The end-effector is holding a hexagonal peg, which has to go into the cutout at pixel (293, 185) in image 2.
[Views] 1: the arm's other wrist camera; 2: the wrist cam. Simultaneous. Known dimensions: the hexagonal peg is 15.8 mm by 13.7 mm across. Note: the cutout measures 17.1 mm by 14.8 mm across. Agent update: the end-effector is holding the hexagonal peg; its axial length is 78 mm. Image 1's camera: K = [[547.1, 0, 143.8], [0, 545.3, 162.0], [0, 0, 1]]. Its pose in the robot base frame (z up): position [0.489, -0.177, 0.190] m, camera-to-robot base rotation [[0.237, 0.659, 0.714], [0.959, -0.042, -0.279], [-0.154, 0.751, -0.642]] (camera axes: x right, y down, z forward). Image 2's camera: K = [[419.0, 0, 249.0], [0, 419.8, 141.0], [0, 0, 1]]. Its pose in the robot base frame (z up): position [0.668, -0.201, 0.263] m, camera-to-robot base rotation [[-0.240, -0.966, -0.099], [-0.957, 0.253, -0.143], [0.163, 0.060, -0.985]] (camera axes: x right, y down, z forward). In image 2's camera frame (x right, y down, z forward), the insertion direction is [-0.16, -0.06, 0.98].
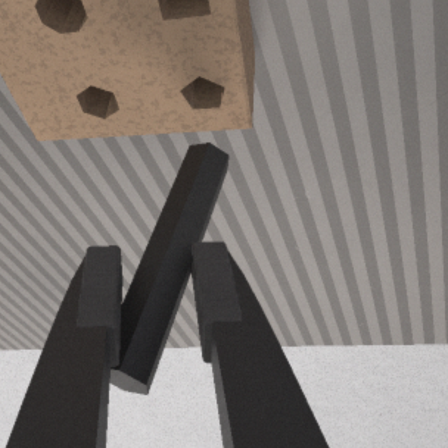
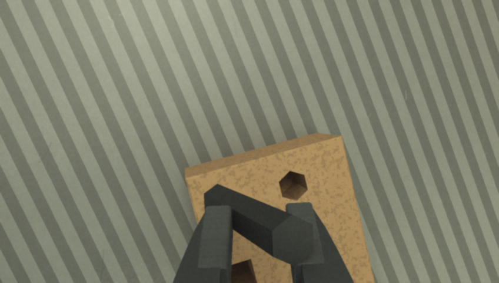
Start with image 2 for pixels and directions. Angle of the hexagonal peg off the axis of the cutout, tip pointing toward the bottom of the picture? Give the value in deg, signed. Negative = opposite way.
2
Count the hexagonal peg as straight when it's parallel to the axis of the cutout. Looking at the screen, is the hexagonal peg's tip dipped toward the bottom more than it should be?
Yes
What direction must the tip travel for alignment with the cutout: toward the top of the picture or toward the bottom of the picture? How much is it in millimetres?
Up, 1.9 mm
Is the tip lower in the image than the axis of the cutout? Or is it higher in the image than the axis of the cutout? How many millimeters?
Lower, 1.9 mm
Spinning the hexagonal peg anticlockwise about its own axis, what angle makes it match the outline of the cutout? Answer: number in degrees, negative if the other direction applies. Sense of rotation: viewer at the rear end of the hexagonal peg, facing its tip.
12
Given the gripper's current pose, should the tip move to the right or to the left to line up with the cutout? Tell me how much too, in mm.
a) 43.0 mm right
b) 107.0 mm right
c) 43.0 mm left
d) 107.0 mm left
a
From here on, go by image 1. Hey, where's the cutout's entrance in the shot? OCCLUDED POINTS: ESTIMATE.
(97, 102)
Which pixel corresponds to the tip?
(208, 157)
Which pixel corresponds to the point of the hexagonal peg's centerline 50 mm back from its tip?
(159, 285)
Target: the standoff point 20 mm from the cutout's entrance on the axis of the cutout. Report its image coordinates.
(86, 141)
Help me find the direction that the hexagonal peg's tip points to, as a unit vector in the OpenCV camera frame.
[0.35, -0.73, 0.58]
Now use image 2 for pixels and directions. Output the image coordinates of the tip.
(218, 200)
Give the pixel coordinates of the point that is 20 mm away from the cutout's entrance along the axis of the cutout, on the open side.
(304, 192)
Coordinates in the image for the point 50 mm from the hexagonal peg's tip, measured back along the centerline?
(258, 221)
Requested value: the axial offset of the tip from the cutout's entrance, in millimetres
22.6 mm
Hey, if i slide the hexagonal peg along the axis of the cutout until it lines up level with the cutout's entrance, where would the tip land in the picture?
(214, 191)
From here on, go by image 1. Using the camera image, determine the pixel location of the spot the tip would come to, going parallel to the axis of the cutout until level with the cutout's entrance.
(213, 111)
